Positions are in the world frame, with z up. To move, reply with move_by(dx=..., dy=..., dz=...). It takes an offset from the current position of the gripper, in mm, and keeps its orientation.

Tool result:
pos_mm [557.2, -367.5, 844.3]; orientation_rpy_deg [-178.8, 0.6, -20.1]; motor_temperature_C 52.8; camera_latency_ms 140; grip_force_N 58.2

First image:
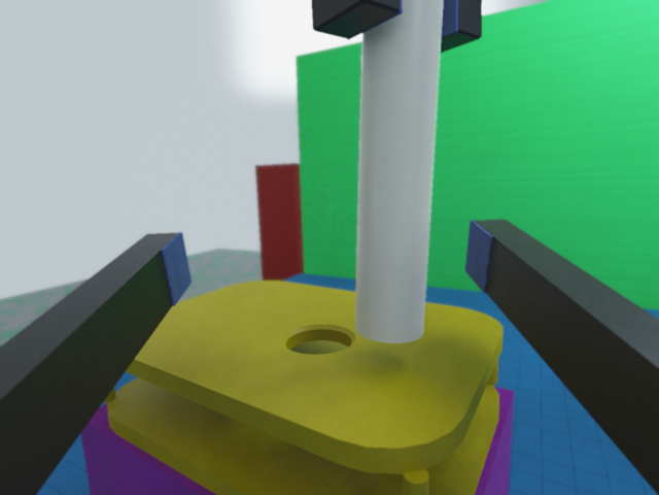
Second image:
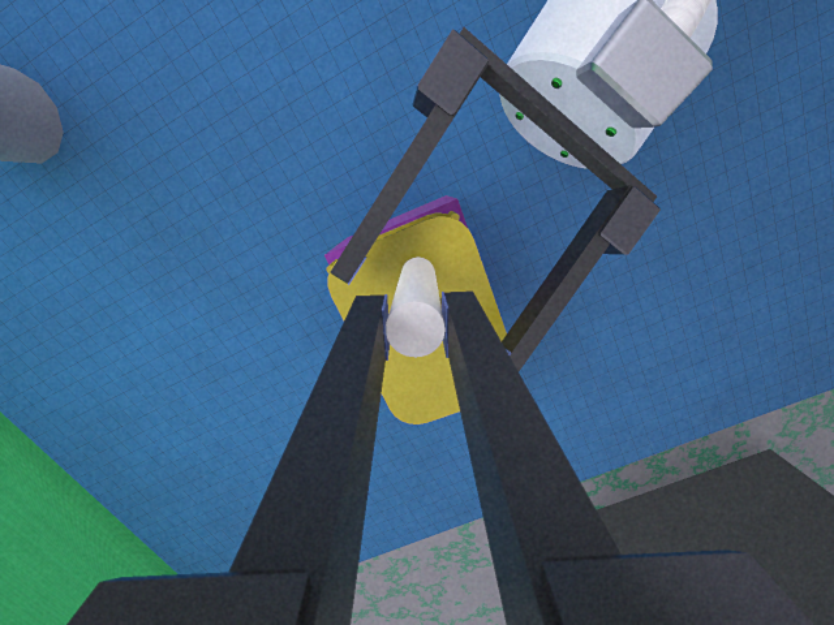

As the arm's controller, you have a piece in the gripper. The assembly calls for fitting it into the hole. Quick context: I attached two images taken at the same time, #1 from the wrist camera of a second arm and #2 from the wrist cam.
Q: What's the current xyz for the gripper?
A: [557.2, -367.5, 844.3]
